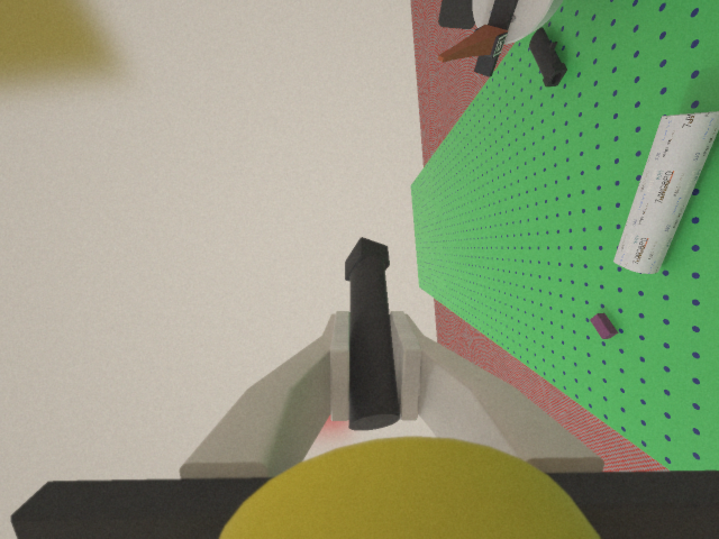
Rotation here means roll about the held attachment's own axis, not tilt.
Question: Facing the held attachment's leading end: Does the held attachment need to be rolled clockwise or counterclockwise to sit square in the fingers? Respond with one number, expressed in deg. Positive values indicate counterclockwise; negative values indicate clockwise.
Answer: -24
